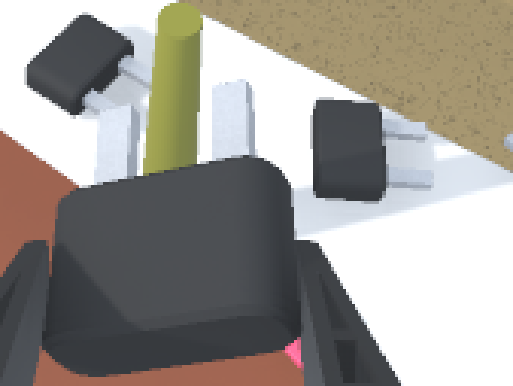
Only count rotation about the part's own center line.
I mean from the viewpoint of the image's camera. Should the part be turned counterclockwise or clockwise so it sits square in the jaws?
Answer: clockwise
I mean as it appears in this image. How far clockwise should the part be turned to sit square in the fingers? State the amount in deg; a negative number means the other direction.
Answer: 22
